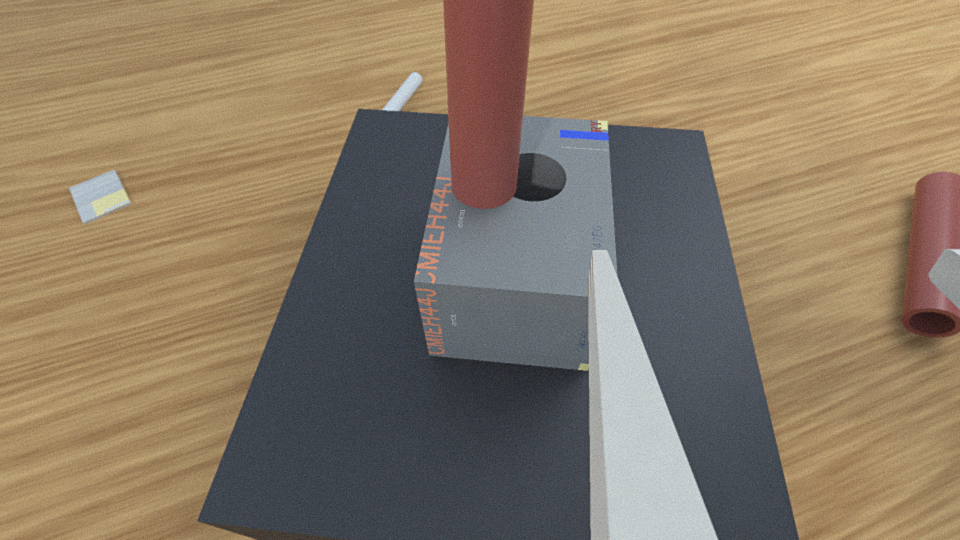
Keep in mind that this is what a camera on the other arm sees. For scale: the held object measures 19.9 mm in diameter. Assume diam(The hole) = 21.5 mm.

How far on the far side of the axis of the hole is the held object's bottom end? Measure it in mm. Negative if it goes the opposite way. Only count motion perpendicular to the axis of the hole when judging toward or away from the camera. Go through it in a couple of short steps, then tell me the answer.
Bottom at (483, 185), hole at (532, 176)
Gap along the axis ≈ 0.7 mm
Pushed straight in, it lands at (483, 187)
Its miss has a component of 13.3 px closer to the camera
Scale that way ≈ 2.31 px/mm
Offset = 13.3 / 2.31 = 5.8 mm
=> -5.8

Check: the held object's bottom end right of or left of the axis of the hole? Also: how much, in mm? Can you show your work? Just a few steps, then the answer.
Bottom at (483, 185), hole at (532, 176)
Gap along the axis ≈ 0.7 mm
Pushed straight in, it lands at (483, 187)
Its miss has a component of 47.5 px left
Scale that way ≈ 3.22 px/mm
Offset = 47.5 / 3.22 = 14.8 mm
=> left, 14.8 mm

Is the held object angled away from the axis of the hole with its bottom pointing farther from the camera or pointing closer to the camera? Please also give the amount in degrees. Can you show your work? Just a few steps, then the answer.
If it were straight, the held object would be seen about 45° from end-on
It's seen about 47° from end-on
Its top leans 47 - 45 = 2° farther from the camera, so its bottom points closer to the camera
=> closer, 2°

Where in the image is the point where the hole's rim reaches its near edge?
(531, 201)

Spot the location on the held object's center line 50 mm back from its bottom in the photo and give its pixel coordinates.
(488, 20)

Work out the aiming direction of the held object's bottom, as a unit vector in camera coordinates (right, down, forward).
[-0.01, 0.61, 0.79]

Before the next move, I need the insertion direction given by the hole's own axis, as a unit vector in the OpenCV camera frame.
[0.00, 0.57, 0.82]

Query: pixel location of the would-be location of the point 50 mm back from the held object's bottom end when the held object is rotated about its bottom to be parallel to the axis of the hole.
(484, 26)

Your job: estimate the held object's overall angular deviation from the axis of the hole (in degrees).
3°
